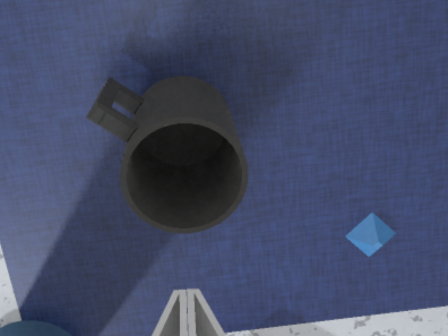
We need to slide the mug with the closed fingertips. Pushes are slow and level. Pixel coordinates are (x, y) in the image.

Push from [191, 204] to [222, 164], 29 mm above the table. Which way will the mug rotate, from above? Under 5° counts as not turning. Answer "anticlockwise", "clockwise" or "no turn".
anticlockwise

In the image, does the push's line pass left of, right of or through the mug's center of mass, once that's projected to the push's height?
Right of it

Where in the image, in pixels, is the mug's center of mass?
[175, 138]

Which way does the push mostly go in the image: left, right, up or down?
up
